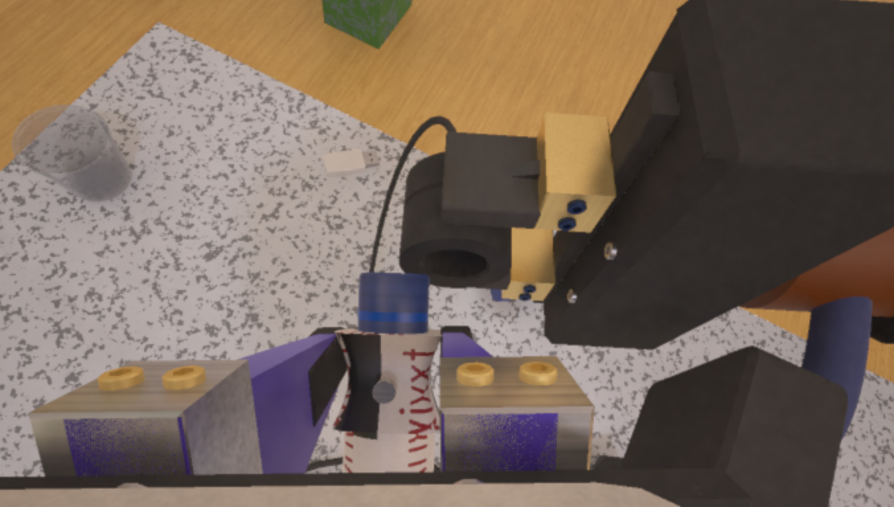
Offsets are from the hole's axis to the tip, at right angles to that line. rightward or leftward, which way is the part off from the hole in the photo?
leftward

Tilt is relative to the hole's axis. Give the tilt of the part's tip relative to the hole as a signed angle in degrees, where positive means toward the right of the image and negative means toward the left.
-2°

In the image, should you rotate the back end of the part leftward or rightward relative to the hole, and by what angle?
Leftward, 2°

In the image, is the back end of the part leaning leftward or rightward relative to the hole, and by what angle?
Rightward, 2°

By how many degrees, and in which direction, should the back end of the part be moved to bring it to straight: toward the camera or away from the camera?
21°, toward the camera

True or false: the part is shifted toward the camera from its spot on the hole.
True

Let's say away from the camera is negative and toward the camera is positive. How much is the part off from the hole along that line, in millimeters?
+9.8 mm

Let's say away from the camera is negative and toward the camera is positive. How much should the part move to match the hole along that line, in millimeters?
-9.8 mm
